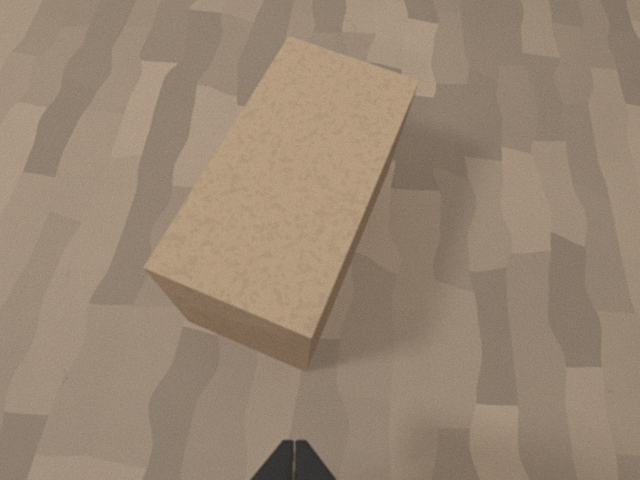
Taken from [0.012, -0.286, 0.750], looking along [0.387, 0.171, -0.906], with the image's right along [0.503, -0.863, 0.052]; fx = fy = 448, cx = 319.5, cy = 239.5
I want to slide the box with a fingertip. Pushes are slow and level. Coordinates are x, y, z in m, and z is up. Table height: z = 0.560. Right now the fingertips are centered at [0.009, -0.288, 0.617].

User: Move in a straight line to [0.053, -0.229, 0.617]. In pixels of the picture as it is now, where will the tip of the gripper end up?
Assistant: [212, 234]

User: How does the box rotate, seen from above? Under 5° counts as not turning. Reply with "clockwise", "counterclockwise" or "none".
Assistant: clockwise
